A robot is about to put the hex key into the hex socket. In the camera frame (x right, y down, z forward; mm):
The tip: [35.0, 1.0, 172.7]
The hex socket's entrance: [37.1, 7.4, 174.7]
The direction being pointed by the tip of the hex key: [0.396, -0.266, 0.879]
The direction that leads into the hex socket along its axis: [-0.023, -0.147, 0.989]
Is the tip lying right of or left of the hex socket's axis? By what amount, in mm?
2.1 mm left
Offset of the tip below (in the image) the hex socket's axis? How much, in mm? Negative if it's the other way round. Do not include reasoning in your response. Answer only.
-6.6
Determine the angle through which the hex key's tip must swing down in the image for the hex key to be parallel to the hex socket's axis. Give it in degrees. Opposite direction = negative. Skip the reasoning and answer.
7.7
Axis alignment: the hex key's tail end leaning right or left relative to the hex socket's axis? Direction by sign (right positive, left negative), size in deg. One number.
-24.6
